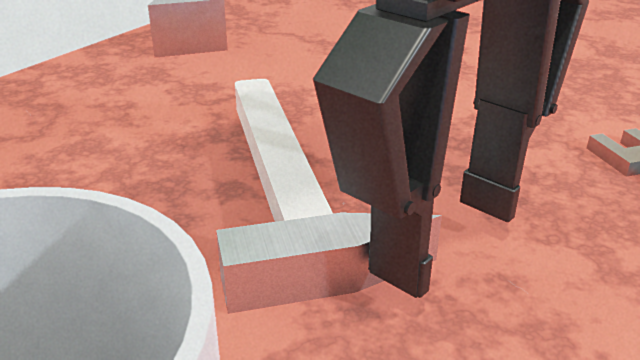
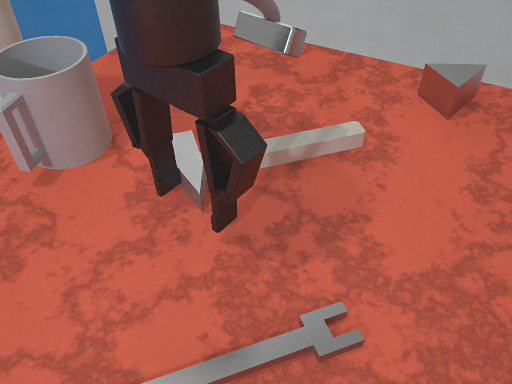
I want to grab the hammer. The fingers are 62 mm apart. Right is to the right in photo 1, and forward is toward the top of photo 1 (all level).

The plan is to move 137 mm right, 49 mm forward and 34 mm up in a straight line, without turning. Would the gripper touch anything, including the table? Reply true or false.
false
